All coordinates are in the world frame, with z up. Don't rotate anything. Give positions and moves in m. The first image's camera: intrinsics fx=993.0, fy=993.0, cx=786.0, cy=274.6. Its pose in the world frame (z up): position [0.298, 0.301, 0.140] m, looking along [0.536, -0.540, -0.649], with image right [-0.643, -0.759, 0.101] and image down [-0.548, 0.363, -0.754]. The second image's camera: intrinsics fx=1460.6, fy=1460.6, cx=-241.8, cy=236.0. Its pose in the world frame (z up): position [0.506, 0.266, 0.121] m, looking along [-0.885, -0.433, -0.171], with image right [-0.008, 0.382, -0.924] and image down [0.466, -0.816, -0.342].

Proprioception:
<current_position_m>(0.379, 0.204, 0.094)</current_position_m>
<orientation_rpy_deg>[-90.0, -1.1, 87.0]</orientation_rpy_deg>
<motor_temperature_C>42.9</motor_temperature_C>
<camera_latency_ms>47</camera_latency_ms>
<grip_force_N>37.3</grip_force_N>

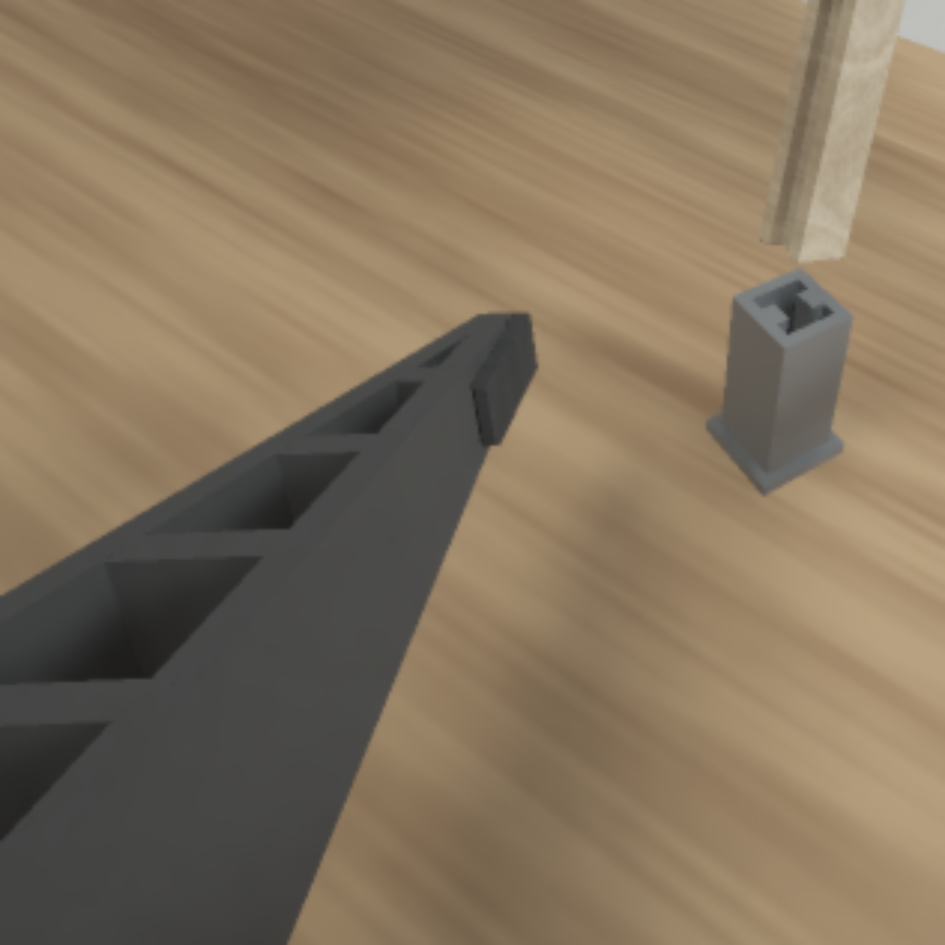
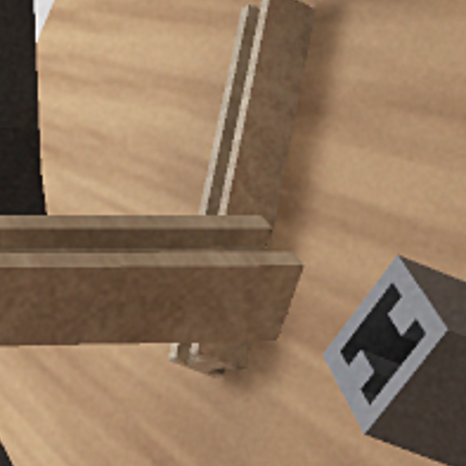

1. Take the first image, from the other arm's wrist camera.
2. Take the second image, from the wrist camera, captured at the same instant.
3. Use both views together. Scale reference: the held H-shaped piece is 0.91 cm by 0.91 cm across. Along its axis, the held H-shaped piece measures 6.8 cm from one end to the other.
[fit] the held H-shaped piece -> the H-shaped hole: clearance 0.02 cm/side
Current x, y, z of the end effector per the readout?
(0.379, 0.204, 0.094)
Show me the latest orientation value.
[-90.0, -1.1, 87.0]
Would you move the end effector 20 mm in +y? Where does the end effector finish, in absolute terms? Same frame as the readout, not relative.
(0.379, 0.224, 0.094)
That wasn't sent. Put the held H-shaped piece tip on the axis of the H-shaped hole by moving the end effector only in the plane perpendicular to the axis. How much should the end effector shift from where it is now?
(0.002, -0.002, 0.000)
